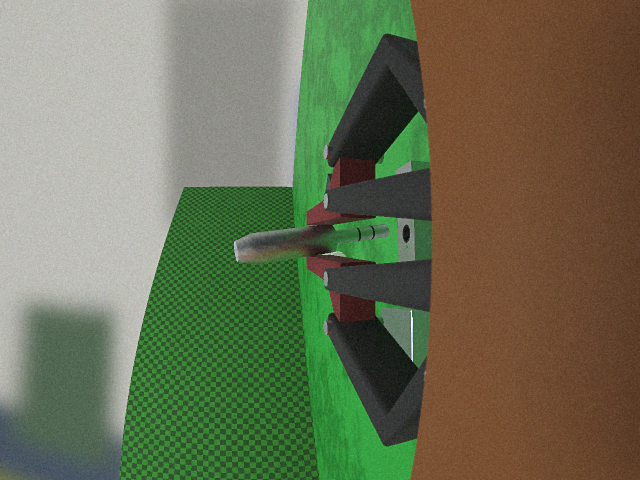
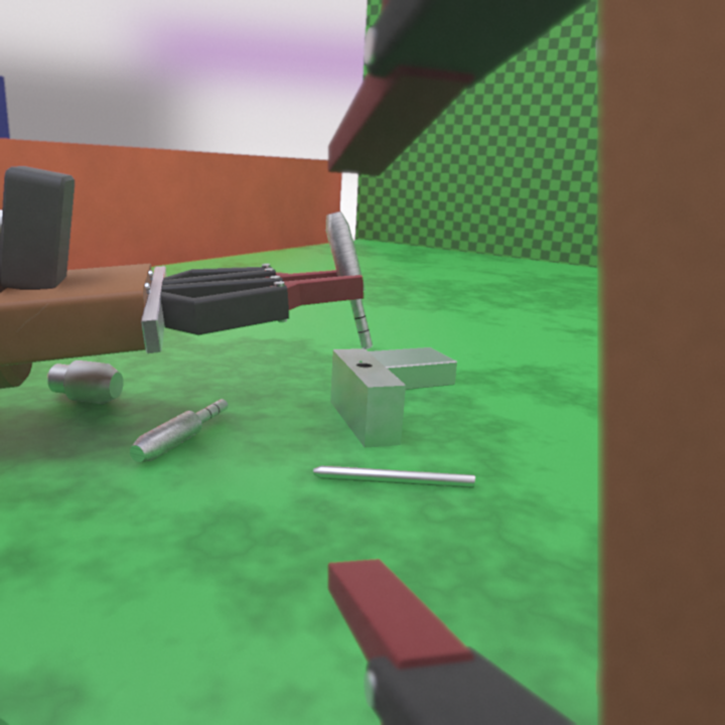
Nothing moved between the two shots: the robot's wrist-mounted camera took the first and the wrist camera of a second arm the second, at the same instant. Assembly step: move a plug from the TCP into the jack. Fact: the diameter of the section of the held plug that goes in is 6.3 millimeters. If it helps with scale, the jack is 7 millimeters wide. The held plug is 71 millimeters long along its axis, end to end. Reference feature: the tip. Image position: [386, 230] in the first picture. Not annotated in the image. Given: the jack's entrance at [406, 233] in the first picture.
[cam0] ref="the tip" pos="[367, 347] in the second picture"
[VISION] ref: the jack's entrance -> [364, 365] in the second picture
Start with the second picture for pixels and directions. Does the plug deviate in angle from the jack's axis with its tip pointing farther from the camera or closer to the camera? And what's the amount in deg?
closer, 3°
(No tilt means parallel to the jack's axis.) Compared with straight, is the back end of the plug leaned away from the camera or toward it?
Away from the camera
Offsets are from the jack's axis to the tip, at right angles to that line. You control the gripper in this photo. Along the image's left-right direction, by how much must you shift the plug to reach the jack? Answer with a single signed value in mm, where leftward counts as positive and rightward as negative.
+1.1 mm
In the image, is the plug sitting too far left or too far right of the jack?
Right
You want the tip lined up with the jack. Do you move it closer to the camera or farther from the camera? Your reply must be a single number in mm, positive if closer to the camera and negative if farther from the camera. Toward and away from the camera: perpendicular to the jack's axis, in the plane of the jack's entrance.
-1.3
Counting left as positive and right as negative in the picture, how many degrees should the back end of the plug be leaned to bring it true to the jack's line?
-17°
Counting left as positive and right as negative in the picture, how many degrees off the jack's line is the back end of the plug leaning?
17°
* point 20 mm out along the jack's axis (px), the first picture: [367, 233]
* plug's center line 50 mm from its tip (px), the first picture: [286, 244]
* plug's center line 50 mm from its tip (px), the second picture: [344, 254]
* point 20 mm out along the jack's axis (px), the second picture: [366, 328]
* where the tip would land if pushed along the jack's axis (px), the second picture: [366, 366]
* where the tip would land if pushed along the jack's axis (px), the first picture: [405, 230]
